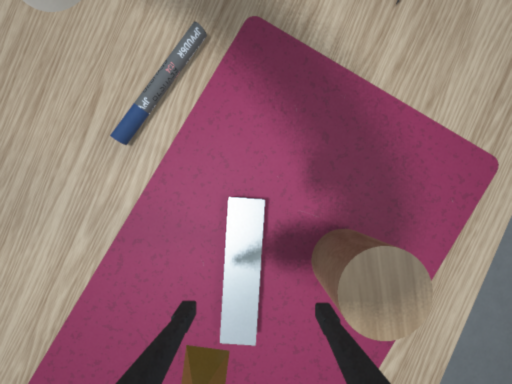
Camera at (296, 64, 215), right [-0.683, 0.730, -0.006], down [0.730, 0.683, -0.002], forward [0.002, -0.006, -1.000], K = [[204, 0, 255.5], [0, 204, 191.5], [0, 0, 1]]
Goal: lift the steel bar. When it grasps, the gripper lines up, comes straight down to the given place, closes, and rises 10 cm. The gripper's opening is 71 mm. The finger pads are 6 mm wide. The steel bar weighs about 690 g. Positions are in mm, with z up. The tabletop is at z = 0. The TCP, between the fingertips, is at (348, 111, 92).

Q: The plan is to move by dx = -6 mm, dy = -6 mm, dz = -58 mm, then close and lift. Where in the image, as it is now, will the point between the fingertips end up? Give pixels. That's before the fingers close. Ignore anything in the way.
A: (256, 261)

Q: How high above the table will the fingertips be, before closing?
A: 34 mm

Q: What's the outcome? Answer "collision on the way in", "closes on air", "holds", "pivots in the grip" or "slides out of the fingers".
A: closes on air

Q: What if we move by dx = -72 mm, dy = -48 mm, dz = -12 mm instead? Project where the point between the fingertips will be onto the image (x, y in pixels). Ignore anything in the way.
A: (276, 169)

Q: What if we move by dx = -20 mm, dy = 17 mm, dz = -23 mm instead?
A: (293, 286)
